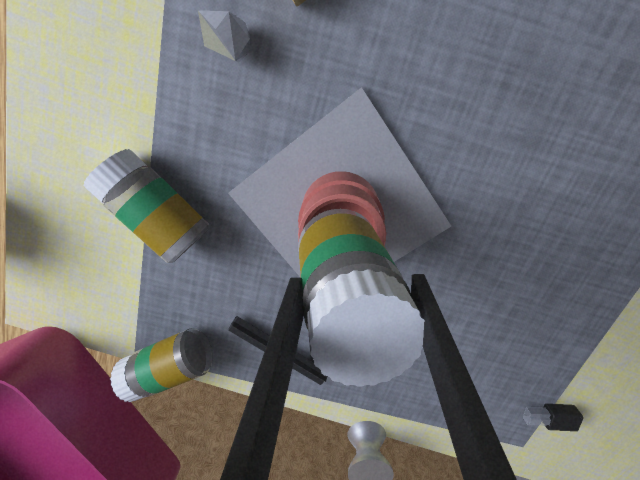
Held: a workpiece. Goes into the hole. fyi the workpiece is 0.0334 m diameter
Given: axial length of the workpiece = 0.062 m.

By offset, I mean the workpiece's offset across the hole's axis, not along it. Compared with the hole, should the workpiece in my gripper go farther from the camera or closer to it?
It should go farther from the camera.

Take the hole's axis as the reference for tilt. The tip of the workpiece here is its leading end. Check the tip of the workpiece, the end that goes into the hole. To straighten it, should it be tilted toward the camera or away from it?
Away from it

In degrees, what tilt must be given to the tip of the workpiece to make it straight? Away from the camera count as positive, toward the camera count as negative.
+4°

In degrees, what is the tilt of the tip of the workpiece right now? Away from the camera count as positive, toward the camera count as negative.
-4°

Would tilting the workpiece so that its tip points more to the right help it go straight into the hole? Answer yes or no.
yes

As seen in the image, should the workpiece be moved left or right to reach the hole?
Right

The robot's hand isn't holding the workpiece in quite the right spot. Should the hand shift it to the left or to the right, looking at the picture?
It should shift it to the right.

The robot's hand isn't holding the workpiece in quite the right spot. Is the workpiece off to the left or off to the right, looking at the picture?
It's off to the left.
